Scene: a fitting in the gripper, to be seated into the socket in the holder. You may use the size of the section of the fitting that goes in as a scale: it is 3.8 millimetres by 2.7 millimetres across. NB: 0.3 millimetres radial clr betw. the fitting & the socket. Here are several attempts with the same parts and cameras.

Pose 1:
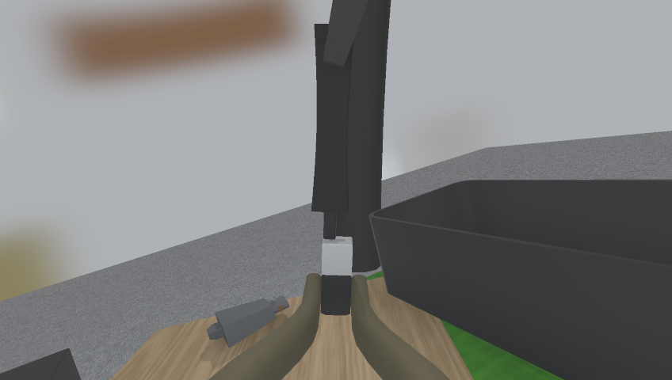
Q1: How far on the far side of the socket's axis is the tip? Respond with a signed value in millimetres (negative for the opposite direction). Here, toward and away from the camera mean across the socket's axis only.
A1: 1.2
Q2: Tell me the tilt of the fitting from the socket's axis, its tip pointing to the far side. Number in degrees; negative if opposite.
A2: 0.0
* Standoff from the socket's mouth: 0.2 mm

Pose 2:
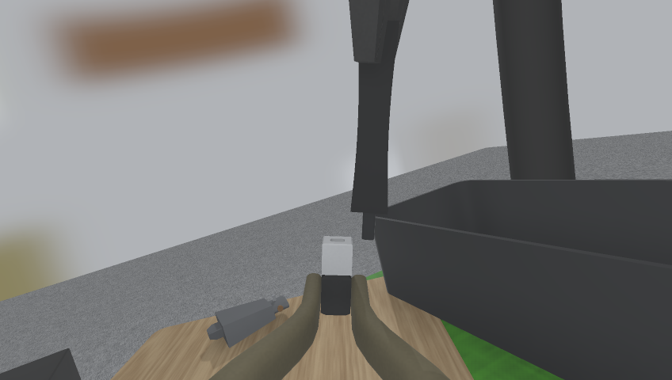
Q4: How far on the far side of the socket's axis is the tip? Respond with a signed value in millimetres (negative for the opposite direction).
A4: 0.6
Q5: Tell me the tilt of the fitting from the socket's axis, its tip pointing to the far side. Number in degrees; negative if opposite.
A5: 1.6
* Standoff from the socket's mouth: 0.7 mm

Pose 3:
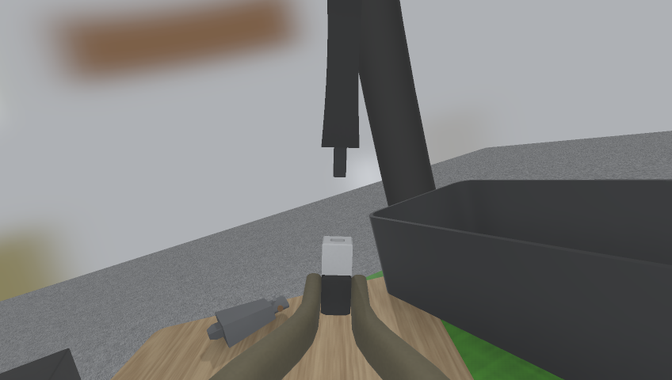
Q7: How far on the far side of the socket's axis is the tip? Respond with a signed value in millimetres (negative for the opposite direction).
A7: 0.0
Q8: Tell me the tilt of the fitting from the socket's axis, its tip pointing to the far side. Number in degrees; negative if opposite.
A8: 0.0
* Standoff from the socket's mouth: 19.8 mm

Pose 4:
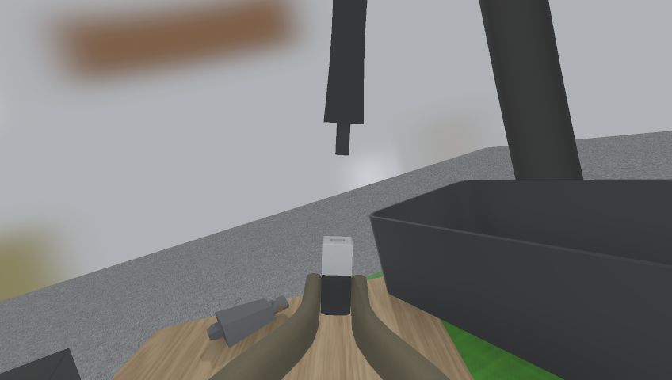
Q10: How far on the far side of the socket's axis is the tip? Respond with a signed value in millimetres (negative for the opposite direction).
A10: -4.6
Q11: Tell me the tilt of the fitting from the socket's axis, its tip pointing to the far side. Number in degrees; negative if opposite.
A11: -0.4
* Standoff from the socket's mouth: 26.9 mm

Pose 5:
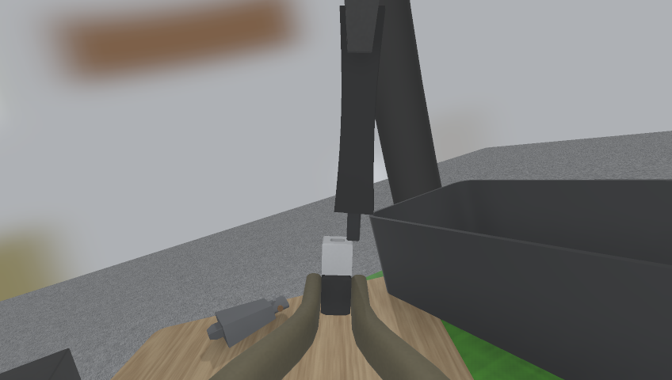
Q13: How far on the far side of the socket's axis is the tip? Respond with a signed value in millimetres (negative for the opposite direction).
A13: -5.3
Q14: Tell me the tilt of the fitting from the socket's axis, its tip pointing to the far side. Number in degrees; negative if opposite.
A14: 4.9
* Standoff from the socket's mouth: 2.1 mm

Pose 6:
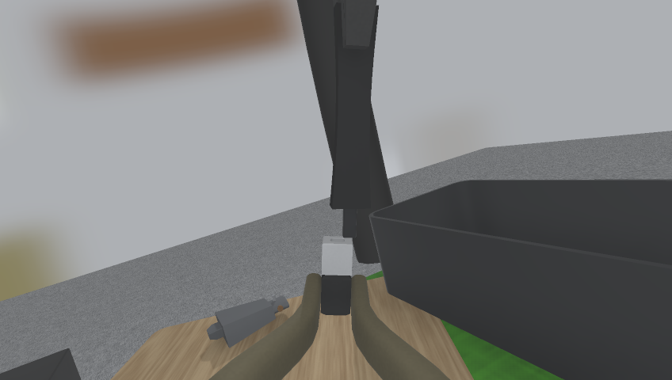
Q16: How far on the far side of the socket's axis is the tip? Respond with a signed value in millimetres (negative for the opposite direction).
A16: -6.4
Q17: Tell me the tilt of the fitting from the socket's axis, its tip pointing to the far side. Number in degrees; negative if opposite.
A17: 0.0
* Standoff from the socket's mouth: 3.3 mm

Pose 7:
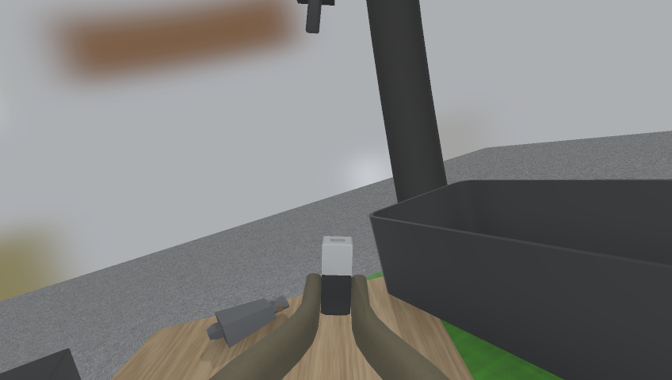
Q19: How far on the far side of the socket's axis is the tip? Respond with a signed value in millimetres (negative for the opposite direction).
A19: 5.5
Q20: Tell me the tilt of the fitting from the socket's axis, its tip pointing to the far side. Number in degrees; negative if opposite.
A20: -7.4
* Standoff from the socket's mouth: 61.8 mm

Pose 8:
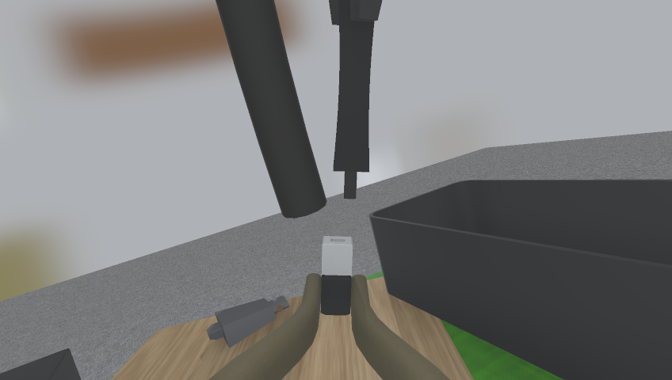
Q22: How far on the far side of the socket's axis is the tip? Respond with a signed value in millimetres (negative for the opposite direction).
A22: 4.8
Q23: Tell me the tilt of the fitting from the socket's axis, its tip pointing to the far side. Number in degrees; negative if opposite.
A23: 2.5
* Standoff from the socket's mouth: 12.4 mm
